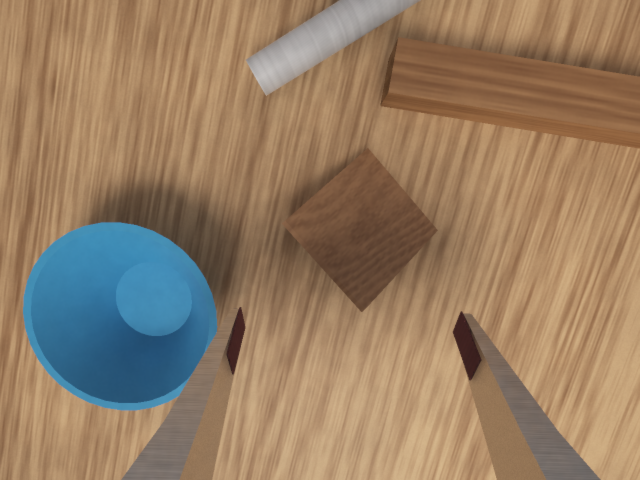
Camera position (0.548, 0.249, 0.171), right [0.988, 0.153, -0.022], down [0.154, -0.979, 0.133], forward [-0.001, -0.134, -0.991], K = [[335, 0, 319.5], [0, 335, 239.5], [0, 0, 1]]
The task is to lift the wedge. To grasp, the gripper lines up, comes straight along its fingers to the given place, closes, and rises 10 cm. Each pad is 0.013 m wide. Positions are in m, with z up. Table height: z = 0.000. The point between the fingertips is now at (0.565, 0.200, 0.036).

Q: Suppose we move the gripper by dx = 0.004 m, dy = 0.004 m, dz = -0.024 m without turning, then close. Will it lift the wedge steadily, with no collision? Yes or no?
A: No

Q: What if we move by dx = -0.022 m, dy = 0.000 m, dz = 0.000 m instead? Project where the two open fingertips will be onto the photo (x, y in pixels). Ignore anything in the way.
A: (192, 309) and (405, 313)

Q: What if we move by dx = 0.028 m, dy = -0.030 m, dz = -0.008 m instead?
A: (301, 383) and (497, 388)

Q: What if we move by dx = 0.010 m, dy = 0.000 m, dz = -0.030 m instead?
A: (277, 298) and (452, 302)
